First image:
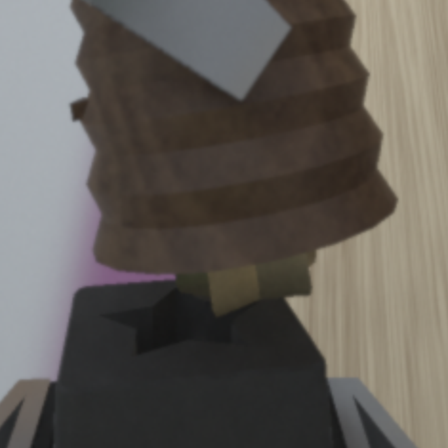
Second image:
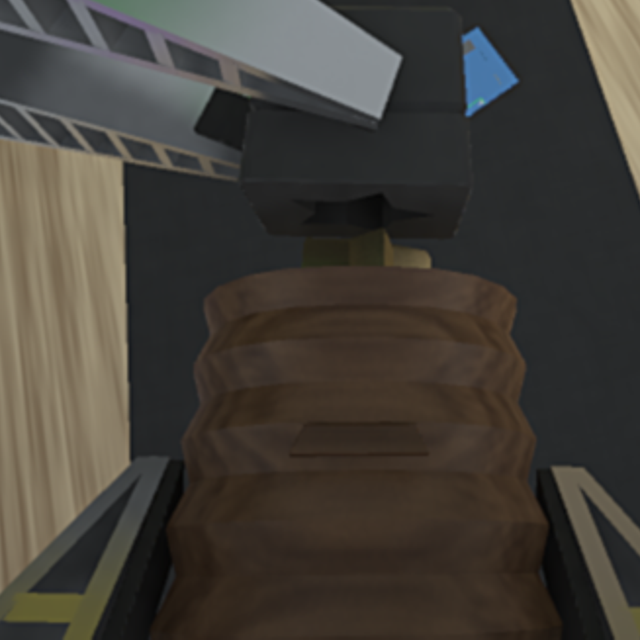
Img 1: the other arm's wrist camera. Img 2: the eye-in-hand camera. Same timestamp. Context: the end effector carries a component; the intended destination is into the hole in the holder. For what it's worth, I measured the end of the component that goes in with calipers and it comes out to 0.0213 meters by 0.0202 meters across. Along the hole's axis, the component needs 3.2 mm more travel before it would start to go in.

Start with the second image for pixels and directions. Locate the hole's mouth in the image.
(357, 213)

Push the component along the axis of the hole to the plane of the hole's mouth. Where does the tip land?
(362, 230)

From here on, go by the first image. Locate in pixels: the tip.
(252, 284)

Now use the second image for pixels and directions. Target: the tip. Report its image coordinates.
(361, 251)

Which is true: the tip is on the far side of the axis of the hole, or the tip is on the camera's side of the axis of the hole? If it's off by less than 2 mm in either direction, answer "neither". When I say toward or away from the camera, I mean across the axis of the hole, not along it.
Far side

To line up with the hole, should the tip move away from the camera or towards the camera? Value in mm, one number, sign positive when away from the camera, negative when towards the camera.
-10.0

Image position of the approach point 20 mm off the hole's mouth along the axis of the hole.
(352, 369)

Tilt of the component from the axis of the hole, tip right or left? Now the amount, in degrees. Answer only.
Left, 1°

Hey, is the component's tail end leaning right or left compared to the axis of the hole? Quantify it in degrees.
Right, 1°

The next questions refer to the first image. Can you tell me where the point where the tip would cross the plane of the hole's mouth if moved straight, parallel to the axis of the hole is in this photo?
(254, 311)

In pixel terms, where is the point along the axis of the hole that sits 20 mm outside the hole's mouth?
(179, 159)

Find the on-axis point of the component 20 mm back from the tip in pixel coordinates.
(228, 132)

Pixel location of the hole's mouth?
(182, 318)

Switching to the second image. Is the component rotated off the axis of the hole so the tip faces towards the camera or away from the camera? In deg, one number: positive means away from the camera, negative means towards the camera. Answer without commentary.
7

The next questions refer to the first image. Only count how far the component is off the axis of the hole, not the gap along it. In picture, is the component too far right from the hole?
Yes

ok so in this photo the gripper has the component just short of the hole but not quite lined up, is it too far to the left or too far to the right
too far to the right
